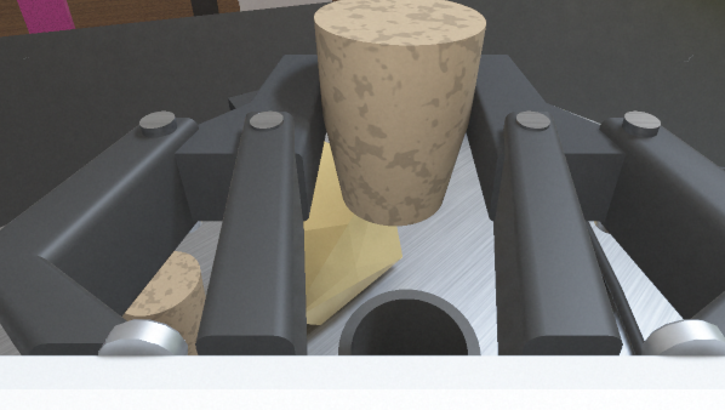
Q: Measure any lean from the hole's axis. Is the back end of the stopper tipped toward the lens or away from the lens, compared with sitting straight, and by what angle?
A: Away from the lens, 2°

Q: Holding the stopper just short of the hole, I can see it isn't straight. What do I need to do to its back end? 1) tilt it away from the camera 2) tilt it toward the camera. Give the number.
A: 2

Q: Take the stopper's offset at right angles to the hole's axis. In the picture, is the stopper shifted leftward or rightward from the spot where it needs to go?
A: It's shifted leftward.

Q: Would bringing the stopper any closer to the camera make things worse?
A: No

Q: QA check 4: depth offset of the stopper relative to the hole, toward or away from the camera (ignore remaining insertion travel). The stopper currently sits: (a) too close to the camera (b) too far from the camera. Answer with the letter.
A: b
